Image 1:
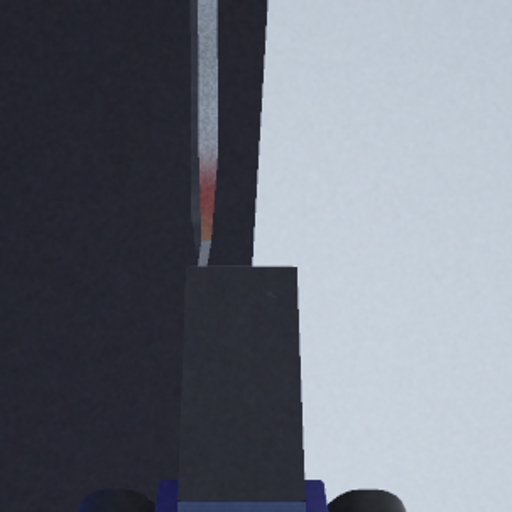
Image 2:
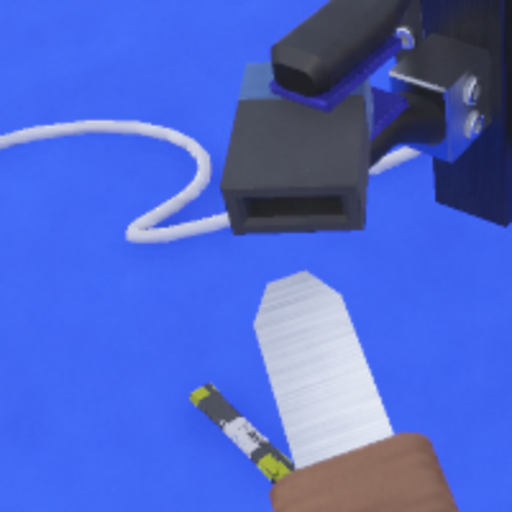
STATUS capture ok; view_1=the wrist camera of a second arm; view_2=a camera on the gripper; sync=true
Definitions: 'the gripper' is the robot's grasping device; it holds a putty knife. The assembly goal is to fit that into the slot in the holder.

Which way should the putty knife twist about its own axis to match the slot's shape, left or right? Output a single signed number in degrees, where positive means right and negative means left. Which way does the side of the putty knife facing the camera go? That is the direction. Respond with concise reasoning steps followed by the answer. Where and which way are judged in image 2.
Across its tip, its midline runs from x=268, y=285 to x=306, y=272
Matched to the slot, that would run from x=267, y=284 to x=307, y=274
So it's rolled about 6° left
Answer: 6
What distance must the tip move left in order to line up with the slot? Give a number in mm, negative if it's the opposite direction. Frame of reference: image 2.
0.5
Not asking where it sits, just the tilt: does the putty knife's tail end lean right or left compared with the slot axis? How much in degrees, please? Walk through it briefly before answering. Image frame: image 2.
Tip at x=287, y=279
30 mm back along its center line: x=335, y=422
If it were straight, that would be at x=266, y=431
The difference has a component of 66.9 px right
At about 7.51 px/mm, that's 66.9 / 7.51 = 8.9 mm
Its tail end leans asin(8.9 / 30) = 17° that way, so its tip points left
Answer: 17° right
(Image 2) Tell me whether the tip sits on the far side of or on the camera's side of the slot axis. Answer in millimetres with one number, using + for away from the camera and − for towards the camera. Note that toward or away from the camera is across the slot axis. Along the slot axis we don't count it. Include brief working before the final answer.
Image 2: tip at x=287, y=279, slot at x=293, y=210
Image 1: tip at x=204, y=254, slot at x=241, y=339
Let g be the gap along the axis, d the offset away from image 2's camera, and s the offset to the right in image 2
s ≈ 0.5 mm
In image 2 it looks 10.3 mm out along the axis: 0.64 g + 0.77 d = 10.3
In image 1 it looks 8.7 mm out along the axis: 0.79 g - 0.17 d + 0.59 s = 8.7
Solving: g = 11.5 mm, d = 3.8 mm
Answer: 3.8
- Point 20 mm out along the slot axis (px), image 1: x=241, y=190
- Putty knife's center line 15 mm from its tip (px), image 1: x=203, y=122
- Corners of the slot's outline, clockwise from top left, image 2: x=242, y=202, x=340, y=199, x=343, y=218, x=247, y=221
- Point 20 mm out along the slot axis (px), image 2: x=281, y=299
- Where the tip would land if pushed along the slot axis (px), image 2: x=294, y=229
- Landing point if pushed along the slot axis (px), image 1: x=202, y=342
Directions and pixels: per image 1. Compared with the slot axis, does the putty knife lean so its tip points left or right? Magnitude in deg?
1° right
